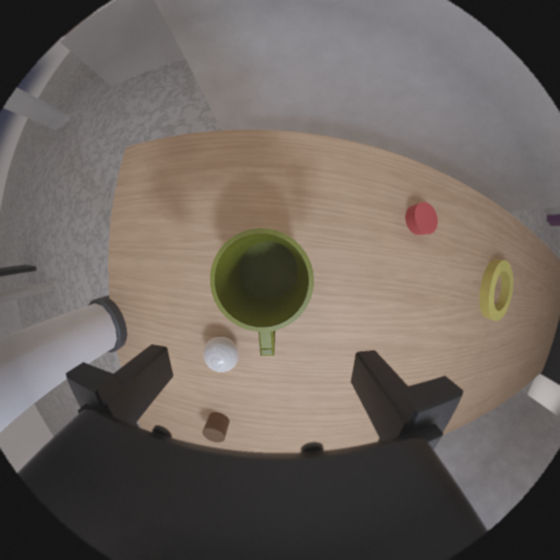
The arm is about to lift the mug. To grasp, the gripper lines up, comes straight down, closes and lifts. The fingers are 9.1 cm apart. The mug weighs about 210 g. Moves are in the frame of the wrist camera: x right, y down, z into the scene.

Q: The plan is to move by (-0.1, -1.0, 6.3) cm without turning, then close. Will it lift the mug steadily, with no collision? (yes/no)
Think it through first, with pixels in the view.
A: Open fingertips: (209, 319) and (324, 321)
Their height above the table: 8.4 cm
Way in: clear.
The fingers overlap it by 1.1 cm from their tips.
They meet a corner or a slope.
That's too steep for friction to hold.
Answer: no
